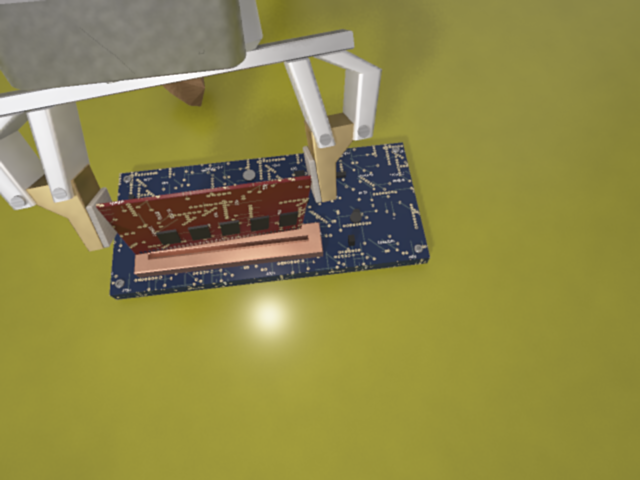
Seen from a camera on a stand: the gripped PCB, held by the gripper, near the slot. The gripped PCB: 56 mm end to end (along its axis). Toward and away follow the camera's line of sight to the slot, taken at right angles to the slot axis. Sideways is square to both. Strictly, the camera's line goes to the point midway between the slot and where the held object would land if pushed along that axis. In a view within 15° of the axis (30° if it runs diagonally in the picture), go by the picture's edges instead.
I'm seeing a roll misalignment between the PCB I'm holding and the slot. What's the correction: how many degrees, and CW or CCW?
6° CW
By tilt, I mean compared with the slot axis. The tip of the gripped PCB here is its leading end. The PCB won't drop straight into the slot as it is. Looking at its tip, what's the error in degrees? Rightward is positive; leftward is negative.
-5°
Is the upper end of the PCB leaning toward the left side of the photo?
No
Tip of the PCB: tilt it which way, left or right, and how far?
5° to the right
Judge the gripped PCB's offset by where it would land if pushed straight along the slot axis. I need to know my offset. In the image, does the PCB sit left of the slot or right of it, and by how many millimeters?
Left of it, 1.6 mm
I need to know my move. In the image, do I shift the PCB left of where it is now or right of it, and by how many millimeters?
Right of it, 1.6 mm
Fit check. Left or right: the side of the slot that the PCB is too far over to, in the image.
Left
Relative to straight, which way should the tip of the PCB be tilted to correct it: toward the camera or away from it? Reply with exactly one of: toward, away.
toward
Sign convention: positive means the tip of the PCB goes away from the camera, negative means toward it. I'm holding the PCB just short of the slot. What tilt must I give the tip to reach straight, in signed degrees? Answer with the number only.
-7
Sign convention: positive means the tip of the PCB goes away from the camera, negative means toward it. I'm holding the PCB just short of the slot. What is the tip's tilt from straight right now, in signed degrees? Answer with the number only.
7
